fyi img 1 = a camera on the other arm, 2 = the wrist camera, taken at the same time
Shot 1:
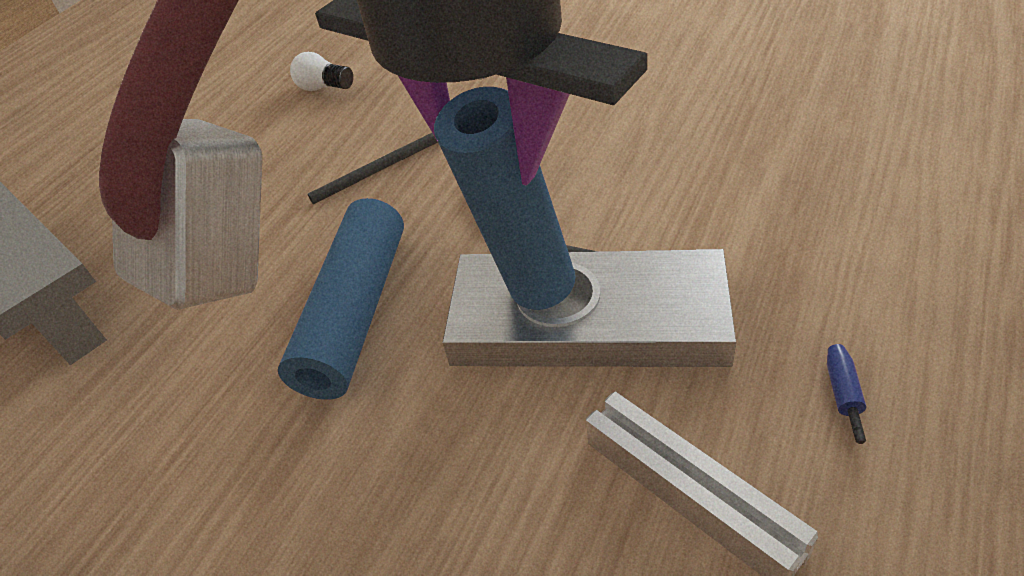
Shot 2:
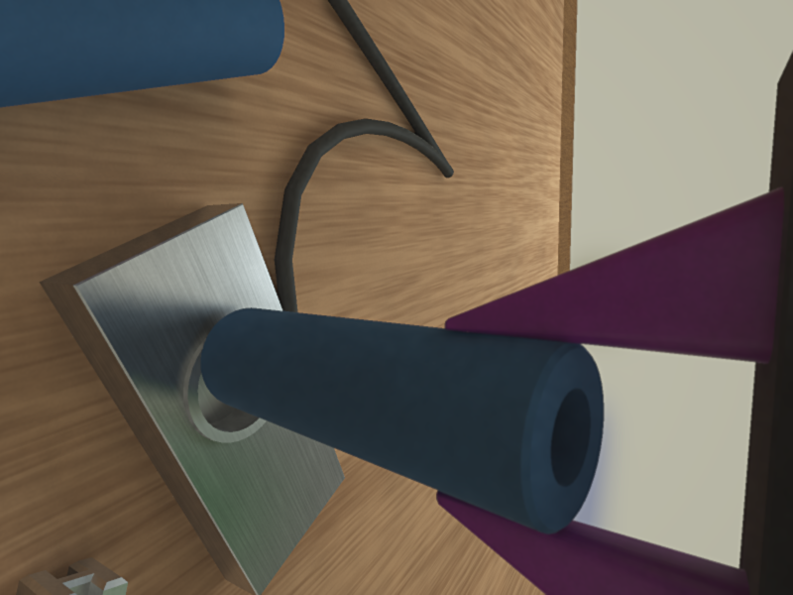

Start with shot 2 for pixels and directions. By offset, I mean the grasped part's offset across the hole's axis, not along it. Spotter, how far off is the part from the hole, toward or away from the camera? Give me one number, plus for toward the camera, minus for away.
+2 mm
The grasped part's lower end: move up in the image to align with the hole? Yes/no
No
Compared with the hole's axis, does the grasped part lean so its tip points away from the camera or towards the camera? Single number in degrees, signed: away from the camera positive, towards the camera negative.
12
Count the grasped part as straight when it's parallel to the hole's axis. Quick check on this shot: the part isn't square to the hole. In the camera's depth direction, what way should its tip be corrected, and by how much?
Toward the camera, 12°
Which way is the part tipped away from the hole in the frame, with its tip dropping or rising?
rising
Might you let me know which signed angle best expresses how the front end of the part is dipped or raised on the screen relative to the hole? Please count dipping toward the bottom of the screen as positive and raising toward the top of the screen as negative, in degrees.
-2°
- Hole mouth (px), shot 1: (557, 291)
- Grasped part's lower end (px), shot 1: (541, 280)
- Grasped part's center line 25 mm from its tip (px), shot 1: (527, 245)
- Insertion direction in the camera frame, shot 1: [0.12, 0.68, 0.73]
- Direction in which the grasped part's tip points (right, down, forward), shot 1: [0.25, 0.54, 0.81]
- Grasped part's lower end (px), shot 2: (249, 357)
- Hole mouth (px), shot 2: (241, 381)
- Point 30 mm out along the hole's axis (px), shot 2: (319, 399)
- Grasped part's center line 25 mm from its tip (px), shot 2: (300, 369)
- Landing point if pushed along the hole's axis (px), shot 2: (242, 355)
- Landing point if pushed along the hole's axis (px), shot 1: (542, 285)
